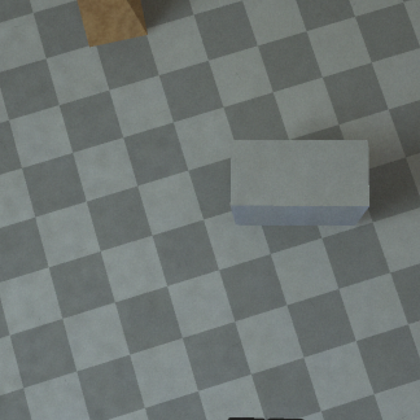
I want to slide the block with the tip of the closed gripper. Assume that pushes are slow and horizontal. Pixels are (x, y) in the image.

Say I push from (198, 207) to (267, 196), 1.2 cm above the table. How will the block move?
It slides along with almost no turn.
